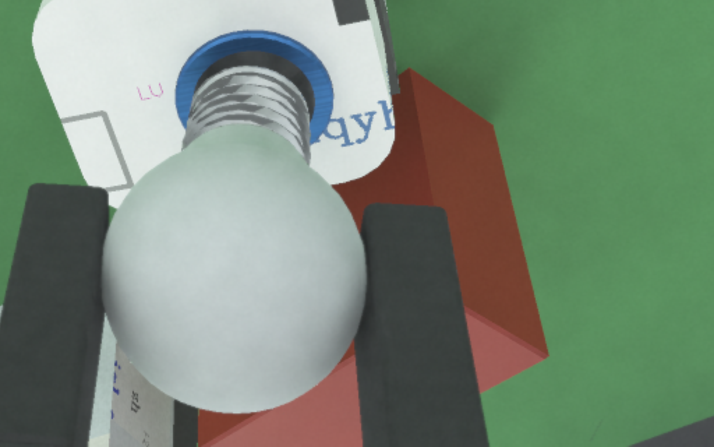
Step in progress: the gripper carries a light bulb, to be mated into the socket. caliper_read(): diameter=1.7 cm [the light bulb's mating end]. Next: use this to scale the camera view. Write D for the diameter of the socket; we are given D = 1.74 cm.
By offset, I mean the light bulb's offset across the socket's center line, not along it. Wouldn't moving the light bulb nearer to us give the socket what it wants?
No
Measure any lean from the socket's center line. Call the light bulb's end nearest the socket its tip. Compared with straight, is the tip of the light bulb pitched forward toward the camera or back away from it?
The tip is pitched back away from the camera.
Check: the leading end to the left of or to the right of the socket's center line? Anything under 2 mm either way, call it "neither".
neither
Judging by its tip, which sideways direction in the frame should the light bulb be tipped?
Left
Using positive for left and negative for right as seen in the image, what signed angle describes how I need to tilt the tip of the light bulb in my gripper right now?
2°
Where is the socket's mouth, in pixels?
(253,102)
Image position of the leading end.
(249,117)
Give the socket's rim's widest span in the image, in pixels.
122 px
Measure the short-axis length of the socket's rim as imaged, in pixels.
100 px
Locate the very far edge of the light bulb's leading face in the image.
(247,165)
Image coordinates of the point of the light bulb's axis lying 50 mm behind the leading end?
(223,361)
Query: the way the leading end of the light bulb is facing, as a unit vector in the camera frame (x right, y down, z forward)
[0.12, -0.42, 0.90]
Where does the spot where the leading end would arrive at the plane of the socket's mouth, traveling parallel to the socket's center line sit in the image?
(250,92)
